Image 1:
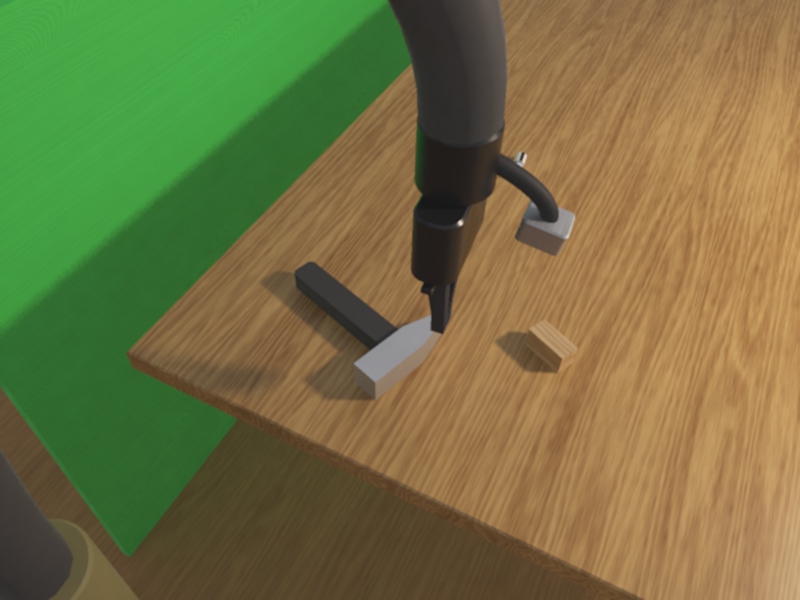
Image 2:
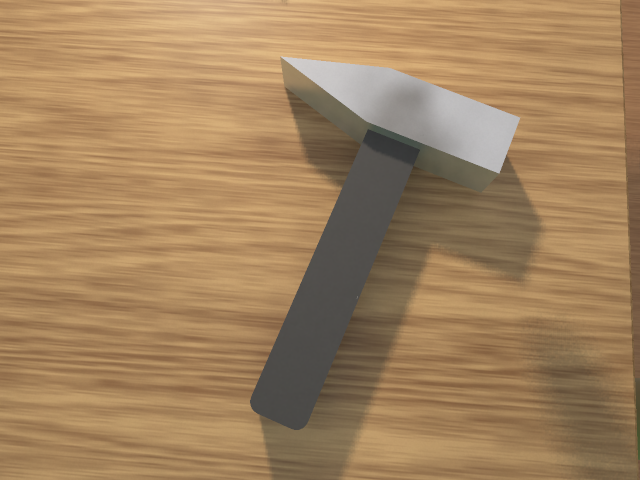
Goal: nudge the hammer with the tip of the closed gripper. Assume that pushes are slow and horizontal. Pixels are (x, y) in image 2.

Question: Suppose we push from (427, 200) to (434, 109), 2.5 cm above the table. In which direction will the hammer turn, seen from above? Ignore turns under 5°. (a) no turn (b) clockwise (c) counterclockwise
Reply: c
